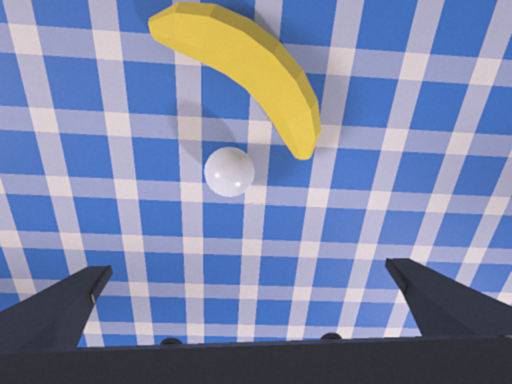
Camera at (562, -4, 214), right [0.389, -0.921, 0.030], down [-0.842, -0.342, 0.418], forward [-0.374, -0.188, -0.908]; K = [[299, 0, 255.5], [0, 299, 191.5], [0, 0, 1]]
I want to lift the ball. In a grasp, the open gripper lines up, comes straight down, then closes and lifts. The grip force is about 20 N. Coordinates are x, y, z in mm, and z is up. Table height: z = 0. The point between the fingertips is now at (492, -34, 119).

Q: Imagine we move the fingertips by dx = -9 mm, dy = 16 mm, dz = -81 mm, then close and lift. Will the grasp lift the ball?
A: No

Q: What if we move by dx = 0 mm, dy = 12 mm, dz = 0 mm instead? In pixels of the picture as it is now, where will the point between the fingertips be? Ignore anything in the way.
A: (221, 256)

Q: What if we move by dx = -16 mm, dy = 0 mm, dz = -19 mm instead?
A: (237, 263)

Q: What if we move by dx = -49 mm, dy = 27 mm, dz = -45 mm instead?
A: (172, 265)

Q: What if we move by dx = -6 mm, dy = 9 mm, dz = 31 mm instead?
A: (216, 335)

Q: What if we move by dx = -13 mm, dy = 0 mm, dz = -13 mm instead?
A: (238, 269)

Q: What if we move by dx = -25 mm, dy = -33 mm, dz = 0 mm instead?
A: (297, 329)

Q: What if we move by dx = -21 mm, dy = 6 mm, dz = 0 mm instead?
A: (218, 299)
